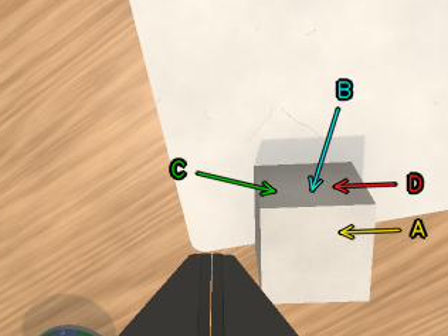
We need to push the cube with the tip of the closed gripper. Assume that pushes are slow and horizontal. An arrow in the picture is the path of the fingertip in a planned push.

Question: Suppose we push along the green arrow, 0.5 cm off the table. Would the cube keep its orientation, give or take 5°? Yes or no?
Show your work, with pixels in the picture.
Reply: The push goes from (197, 173) to (274, 191).
In the picture, it goes mostly right.
The center of mass is at (308, 229). Projected to the push's height, it's at (302, 210).
The push's line passes above the center of mass.
Pushing right, above the center of mass, turns it clockwise.
Answer: No
